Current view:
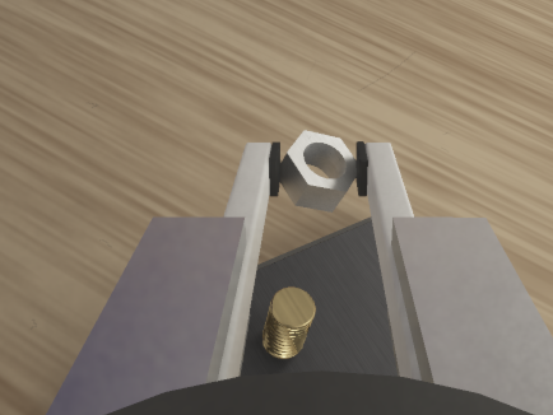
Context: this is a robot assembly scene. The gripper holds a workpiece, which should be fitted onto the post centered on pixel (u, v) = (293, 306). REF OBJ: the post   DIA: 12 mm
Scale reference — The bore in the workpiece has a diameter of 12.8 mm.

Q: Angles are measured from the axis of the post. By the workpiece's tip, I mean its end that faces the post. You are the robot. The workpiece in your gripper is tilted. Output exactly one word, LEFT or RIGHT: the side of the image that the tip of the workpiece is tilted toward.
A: LEFT
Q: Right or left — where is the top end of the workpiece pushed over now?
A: It is pushed over to the right.
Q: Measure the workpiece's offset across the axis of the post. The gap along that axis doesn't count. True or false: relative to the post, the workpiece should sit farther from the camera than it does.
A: False
